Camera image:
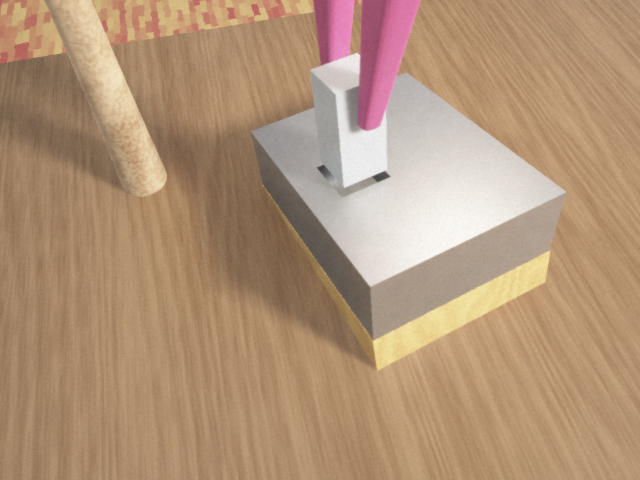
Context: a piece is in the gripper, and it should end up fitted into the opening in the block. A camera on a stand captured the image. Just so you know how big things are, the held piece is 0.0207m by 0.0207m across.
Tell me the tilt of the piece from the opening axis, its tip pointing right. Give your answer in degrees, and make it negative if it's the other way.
0
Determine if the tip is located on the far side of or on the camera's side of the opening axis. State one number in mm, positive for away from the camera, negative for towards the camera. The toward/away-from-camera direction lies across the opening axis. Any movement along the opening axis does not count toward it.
1.1
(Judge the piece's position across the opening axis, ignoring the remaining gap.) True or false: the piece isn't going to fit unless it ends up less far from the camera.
True
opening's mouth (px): (352, 172)
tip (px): (353, 165)
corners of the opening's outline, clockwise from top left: (316, 167), (362, 148), (390, 176), (342, 197)
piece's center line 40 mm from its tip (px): (347, 82)
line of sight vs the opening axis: 50°
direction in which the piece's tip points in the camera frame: [0.10, 0.68, 0.72]
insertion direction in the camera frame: [0.10, 0.69, 0.72]
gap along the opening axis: 2.7 mm
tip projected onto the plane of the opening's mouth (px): (353, 170)
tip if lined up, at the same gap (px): (352, 167)
